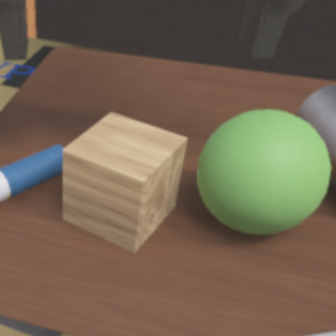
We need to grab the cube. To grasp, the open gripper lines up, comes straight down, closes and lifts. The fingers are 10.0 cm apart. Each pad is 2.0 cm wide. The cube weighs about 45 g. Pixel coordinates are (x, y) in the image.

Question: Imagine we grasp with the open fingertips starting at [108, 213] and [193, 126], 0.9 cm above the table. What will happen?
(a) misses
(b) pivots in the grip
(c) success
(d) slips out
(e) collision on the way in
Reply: e
